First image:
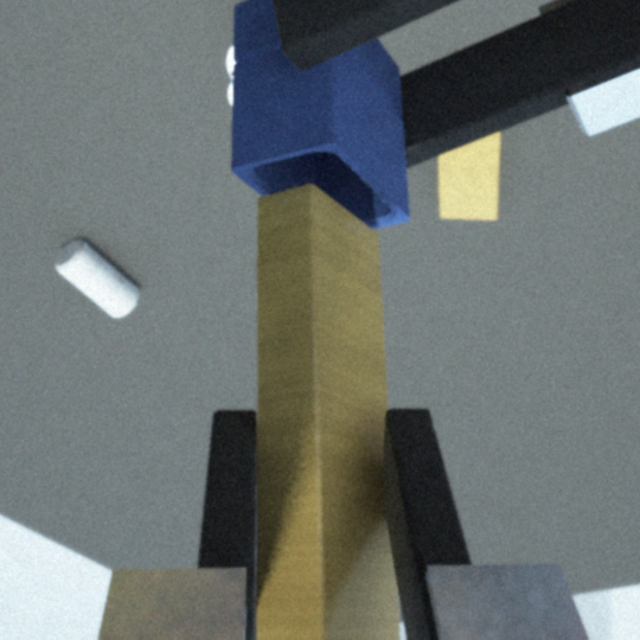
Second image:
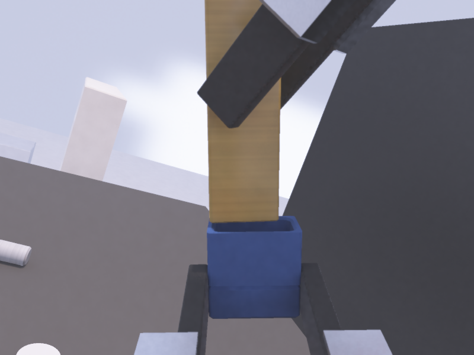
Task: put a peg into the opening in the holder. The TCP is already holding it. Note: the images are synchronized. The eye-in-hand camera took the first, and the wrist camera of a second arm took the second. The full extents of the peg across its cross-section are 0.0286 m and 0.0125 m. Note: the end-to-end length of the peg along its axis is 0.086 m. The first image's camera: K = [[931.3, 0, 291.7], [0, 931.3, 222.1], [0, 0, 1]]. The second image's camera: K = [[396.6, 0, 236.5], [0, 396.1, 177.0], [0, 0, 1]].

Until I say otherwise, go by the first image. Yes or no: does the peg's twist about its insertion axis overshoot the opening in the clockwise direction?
No
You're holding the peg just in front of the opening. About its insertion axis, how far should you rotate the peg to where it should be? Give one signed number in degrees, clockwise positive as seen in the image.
+4°
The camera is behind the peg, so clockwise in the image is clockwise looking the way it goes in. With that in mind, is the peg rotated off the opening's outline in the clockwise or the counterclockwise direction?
It's rotated off in the counterclockwise direction.
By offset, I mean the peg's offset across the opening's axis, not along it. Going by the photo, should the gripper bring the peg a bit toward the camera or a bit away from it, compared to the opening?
A bit toward the camera, 5.1 mm.
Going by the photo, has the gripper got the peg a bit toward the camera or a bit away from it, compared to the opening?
A bit away from the camera, 5.1 mm.
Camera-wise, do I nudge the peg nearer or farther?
nearer
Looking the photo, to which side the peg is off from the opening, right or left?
Left
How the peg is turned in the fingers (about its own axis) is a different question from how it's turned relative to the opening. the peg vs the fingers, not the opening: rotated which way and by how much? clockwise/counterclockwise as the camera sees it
counterclockwise, 32°
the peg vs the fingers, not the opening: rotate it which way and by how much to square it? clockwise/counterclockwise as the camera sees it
clockwise, 32°
